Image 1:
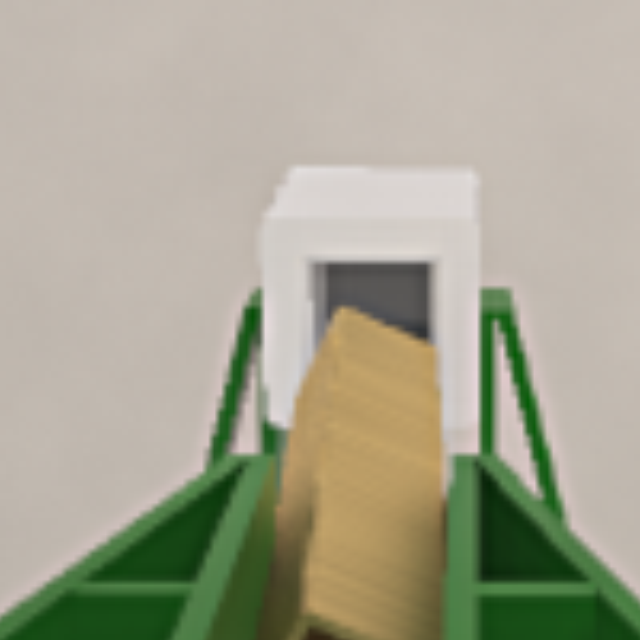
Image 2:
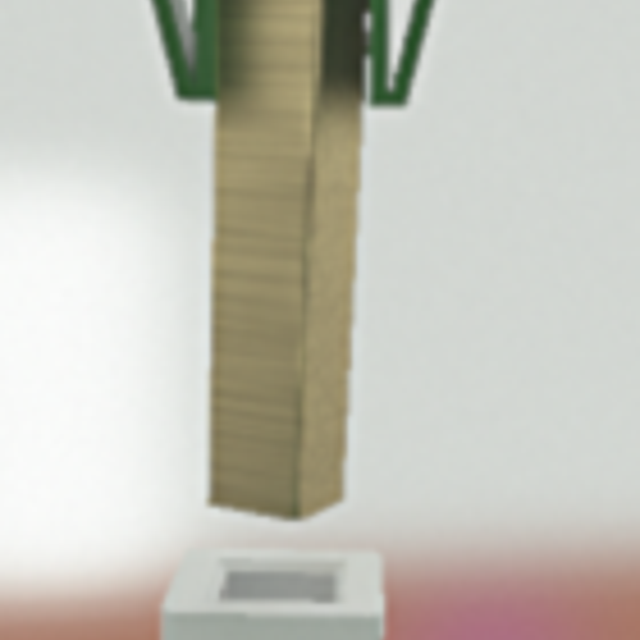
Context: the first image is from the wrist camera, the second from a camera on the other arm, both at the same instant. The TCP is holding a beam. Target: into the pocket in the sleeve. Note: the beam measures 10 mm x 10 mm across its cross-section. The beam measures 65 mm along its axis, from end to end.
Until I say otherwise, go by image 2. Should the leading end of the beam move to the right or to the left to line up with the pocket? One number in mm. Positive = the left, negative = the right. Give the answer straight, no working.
-0.2
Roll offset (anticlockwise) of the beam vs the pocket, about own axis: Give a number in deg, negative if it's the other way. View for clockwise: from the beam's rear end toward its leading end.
-26
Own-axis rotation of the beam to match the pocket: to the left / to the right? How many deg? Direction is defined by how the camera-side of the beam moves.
26 degrees right
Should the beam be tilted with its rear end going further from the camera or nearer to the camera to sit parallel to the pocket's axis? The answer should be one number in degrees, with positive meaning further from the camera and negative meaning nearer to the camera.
0
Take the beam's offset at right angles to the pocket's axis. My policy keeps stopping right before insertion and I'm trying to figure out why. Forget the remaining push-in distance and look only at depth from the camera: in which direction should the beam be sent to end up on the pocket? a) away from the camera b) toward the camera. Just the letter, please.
a
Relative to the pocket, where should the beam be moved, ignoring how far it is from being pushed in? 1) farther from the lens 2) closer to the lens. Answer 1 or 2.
1
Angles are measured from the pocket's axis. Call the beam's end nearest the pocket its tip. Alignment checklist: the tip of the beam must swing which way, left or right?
right
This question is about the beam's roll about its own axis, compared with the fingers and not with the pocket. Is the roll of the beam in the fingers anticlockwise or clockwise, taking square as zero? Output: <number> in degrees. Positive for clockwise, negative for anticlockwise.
26
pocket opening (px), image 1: (371, 324)
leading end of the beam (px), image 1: (366, 375)
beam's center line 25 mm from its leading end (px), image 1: (360, 473)
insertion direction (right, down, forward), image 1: [-0.02, -0.27, 0.96]
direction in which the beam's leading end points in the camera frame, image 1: [-0.05, -0.28, 0.96]
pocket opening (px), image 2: (278, 579)
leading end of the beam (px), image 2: (276, 502)
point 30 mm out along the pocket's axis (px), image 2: (278, 268)
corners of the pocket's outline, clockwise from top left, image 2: (226, 561), (336, 563), (334, 599), (215, 596)
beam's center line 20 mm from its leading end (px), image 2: (284, 288)
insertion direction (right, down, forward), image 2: [-0.02, 0.95, 0.32]
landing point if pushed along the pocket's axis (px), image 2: (276, 587)
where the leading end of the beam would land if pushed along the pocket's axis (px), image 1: (371, 348)
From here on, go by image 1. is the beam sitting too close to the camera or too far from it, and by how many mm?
too far from the camera, 2.3 mm
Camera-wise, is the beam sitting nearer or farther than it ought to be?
farther
